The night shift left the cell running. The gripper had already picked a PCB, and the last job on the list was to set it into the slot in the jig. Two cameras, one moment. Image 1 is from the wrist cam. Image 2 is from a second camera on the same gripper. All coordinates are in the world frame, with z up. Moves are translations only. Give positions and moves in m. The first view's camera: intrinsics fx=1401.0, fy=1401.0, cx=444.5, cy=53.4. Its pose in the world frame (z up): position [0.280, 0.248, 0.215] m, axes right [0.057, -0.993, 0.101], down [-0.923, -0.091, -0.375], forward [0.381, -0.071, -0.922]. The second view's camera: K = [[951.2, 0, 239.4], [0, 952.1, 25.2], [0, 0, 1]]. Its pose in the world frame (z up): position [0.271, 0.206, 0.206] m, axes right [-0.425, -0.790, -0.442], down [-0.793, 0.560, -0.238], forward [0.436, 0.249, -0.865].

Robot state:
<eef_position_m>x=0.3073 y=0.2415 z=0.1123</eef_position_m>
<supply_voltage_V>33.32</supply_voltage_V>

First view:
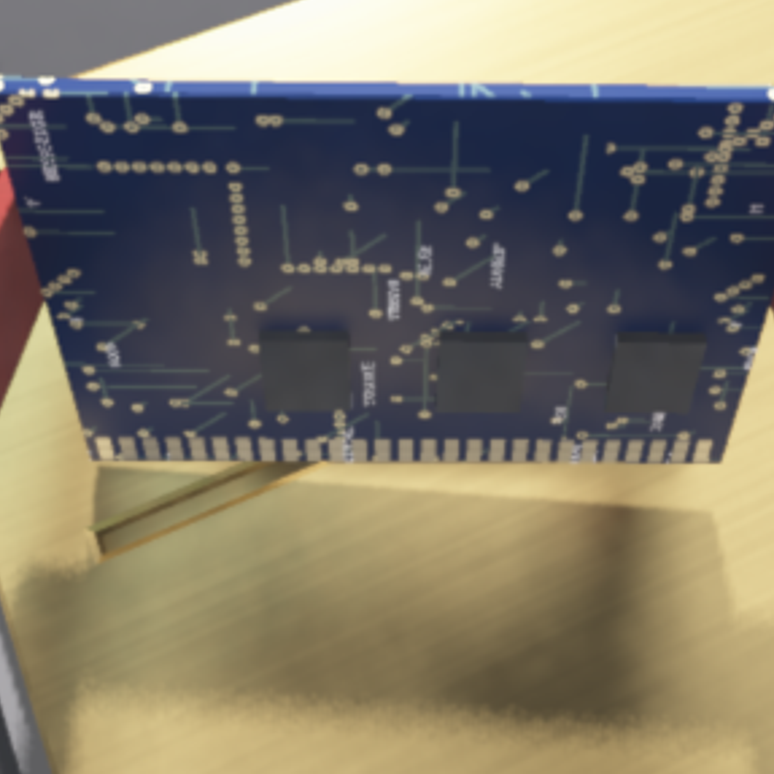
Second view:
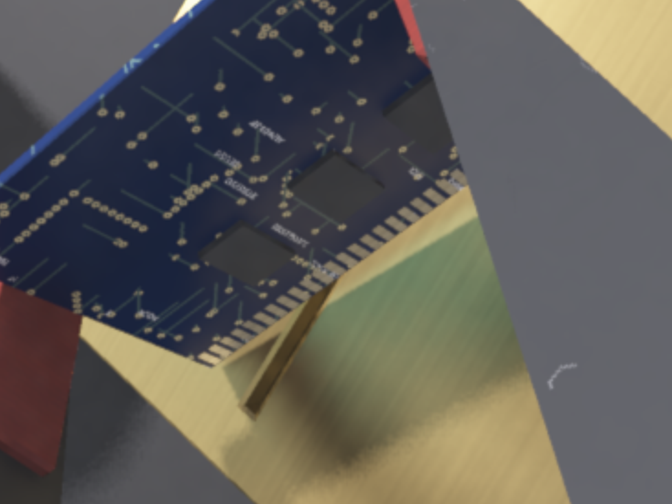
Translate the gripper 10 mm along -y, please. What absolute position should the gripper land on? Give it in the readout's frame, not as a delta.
x=0.3073 y=0.2315 z=0.1123
